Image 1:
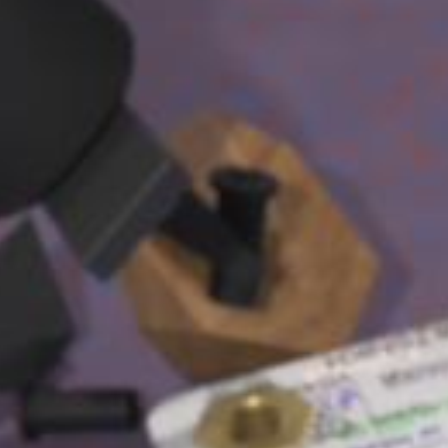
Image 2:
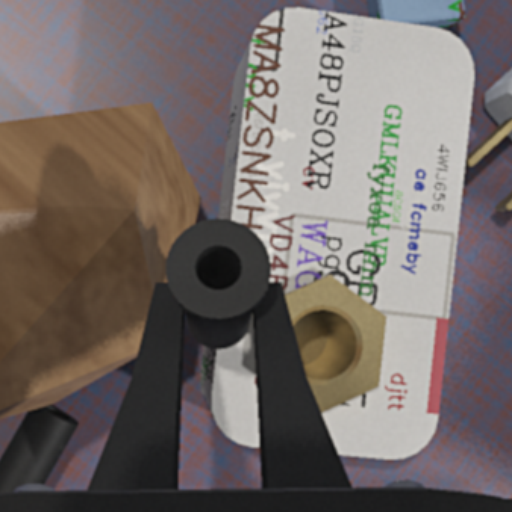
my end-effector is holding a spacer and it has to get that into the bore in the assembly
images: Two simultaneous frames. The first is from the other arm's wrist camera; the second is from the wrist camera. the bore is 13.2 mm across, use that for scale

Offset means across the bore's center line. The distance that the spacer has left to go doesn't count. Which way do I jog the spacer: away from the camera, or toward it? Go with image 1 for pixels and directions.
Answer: toward
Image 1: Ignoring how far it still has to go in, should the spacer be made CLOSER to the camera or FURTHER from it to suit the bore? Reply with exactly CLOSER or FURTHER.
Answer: CLOSER
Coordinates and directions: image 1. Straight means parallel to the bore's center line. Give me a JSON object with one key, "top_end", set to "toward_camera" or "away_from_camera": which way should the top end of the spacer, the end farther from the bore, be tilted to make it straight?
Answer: {"top_end": "toward_camera"}
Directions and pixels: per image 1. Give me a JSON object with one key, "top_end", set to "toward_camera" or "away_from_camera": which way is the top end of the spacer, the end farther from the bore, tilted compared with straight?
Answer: {"top_end": "away_from_camera"}
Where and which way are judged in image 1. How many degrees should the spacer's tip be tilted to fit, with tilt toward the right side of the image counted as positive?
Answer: 16°
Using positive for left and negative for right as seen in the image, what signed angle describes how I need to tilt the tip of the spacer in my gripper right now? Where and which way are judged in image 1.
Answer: -16°
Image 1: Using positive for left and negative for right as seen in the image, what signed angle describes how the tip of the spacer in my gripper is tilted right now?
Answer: 16°
